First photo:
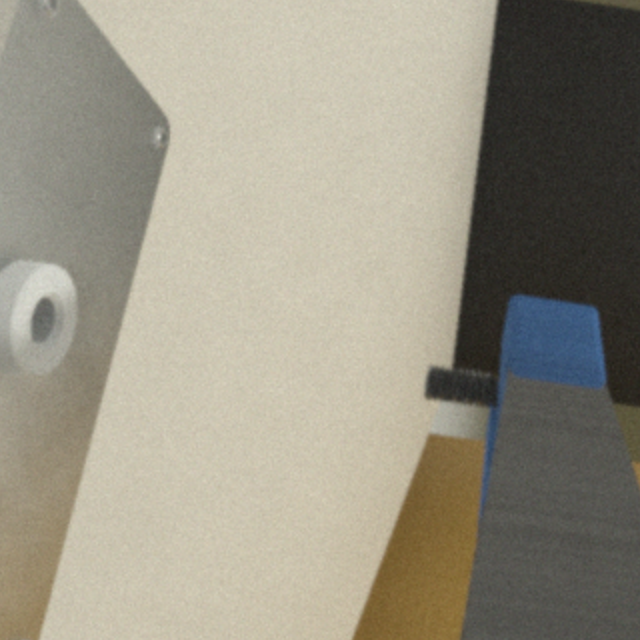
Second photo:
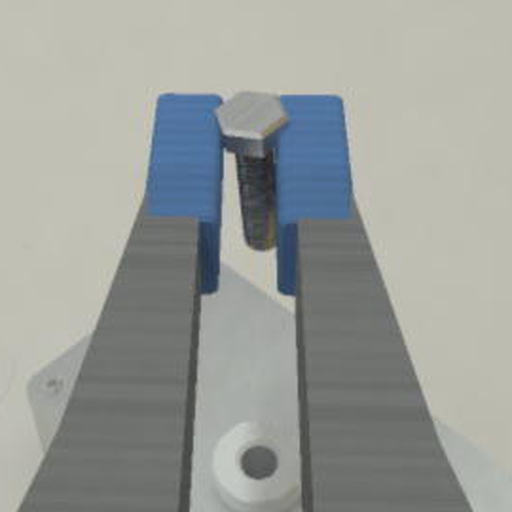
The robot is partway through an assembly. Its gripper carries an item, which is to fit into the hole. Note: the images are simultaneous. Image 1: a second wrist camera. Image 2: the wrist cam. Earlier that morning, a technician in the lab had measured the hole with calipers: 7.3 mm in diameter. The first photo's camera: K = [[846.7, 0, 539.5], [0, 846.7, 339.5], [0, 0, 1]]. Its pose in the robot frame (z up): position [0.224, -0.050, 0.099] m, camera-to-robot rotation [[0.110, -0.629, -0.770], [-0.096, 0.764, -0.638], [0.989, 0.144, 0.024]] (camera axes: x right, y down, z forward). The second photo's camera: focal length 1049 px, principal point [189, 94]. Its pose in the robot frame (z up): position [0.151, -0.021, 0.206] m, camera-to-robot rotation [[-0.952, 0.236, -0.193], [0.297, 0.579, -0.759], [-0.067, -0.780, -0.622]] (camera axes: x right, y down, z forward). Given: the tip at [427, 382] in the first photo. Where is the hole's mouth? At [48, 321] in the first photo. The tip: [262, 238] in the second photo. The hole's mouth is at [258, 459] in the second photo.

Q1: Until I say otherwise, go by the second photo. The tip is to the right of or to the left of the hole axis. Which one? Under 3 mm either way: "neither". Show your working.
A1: Tip at [262, 238], hole at [258, 459]
Gap along the axis ≈ 59.7 mm
Pushed straight in, it lands at [269, 453]
Its miss has a component of 11.0 px to the right
Scale that way ≈ 5.2 px/mm
Offset = 11.0 / 5.2 = 2.1 mm
Answer: neither
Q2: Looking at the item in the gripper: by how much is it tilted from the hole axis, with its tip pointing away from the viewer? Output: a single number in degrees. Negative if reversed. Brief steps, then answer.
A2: If it were straight, the item would be seen about 44° from end-on
It's seen about 41° from end-on
Its tail end leans 44 - 41 = 3° toward the viewer, so its tip points away from the viewer
Answer: 3
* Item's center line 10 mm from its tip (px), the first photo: [488, 390]
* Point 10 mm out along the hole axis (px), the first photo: [112, 330]
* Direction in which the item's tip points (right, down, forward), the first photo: [-0.99, -0.14, 0.04]
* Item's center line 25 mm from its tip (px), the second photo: [251, 122]
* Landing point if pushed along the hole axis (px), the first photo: [54, 328]
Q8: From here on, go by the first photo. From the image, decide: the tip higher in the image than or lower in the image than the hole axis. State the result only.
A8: Lower
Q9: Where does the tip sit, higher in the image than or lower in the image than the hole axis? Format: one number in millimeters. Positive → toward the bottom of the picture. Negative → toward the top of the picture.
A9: 1.0
